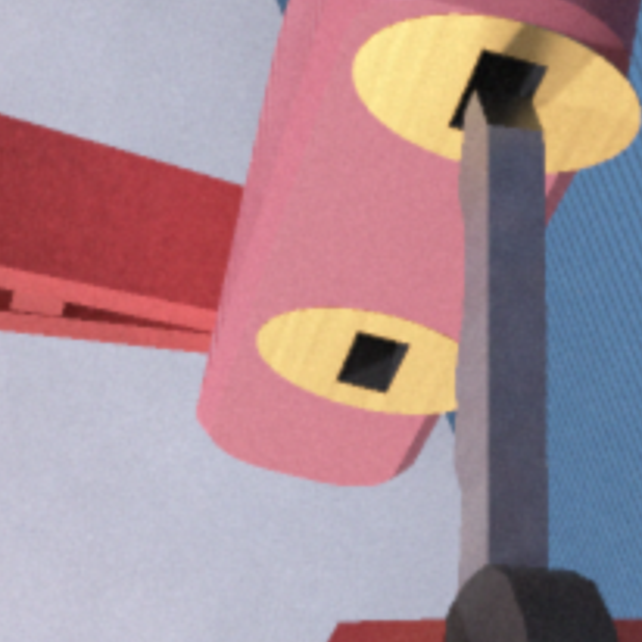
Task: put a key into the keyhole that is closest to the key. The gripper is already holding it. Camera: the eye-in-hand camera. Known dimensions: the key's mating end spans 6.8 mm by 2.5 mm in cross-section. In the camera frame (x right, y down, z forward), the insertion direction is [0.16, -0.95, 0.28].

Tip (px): (497, 105)
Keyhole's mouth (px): (496, 96)
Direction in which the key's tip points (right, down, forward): [-0.01, -0.96, 0.28]
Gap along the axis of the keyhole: 0.3 mm
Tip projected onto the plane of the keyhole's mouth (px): (498, 98)
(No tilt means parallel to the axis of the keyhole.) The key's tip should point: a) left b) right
b
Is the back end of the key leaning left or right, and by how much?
Right, 10°
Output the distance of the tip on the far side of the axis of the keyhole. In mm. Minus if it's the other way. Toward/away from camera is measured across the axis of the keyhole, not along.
0.1
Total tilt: 10°
